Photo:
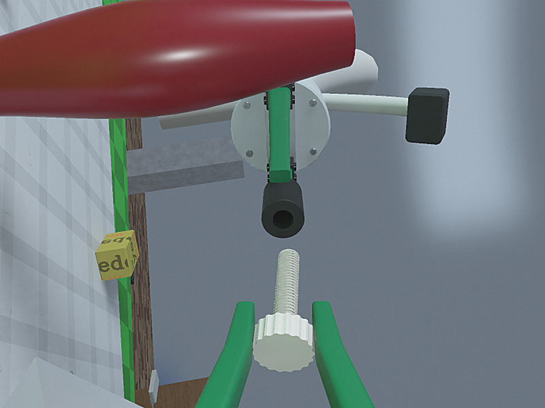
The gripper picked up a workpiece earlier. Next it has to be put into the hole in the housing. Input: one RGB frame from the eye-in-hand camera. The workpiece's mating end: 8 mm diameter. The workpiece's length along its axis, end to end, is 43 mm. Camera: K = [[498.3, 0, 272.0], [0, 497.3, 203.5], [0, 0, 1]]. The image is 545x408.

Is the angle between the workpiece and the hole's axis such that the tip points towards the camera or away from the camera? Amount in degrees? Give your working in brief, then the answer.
Tip at [288, 256]
30 mm back along its center line: [285, 320]
If it were straight, that would be at [290, 303]
The difference has a component of 17.8 px away from the camera
At about 2.59 px/mm, that's 17.8 / 2.59 = 6.9 mm
Its tail end leans asin(6.9 / 30) = 13° that way, so its tip points towards the camera
=> towards, 13 degrees
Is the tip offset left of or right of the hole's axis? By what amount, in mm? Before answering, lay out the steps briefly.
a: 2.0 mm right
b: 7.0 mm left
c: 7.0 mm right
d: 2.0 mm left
Tip at [288, 256], hole at [282, 219]
Gap along the axis ≈ 27.0 mm
Pushed straight in, it lands at [287, 224]
Its miss has a component of 4.7 px right
Scale that way ≈ 2.38 px/mm
Offset = 4.7 / 2.38 = 2.0 mm
=> a
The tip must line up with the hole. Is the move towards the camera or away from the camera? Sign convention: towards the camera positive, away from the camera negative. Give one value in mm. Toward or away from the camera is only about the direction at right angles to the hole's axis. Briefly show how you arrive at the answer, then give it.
Tip at [288, 256], hole at [282, 219]
Gap along the axis ≈ 27.0 mm
Pushed straight in, it lands at [287, 224]
Its miss has a component of 5.1 px away from the camera
Scale that way ≈ 2.14 px/mm
Offset = 5.1 / 2.14 = 2.4 mm
=> 2.4
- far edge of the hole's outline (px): [283, 228]
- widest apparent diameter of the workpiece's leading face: 21 px
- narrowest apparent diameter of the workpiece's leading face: 15 px
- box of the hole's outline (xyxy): [272, 210, 293, 228]
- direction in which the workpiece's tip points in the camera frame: [0.07, -0.60, 0.80]
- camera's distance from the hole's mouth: 20.9 cm
